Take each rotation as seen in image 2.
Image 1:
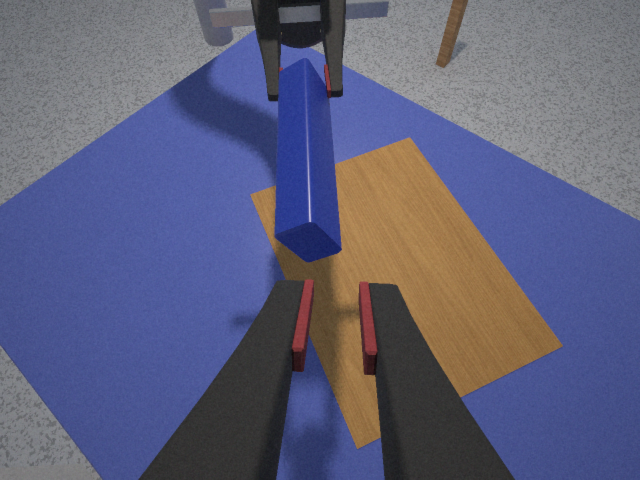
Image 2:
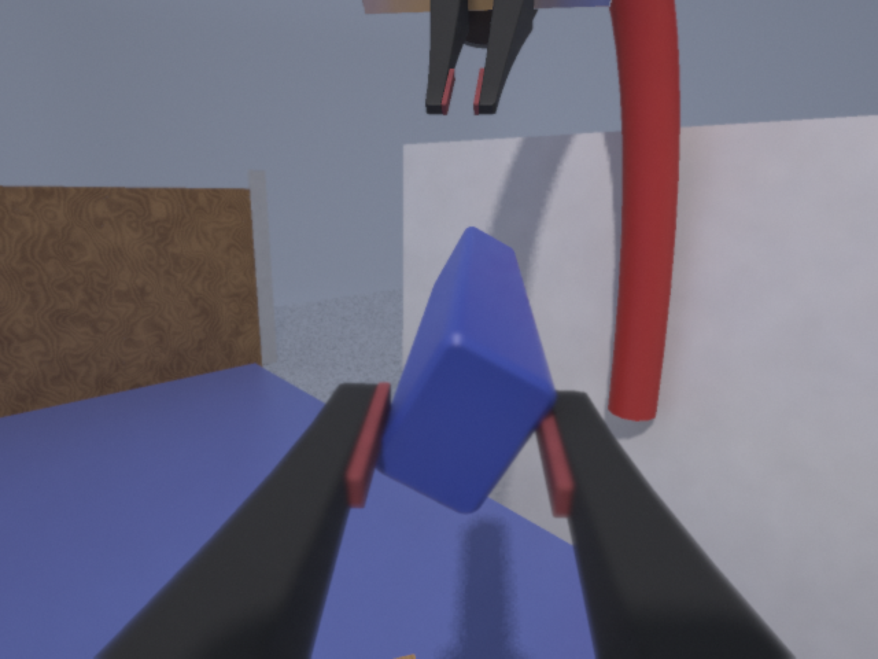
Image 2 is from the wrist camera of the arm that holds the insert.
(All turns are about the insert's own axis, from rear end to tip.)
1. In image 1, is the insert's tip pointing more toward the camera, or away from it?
Toward

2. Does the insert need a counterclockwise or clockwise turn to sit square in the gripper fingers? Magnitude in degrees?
Counterclockwise, 28.1°

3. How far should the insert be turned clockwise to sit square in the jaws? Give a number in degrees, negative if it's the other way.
-28.1
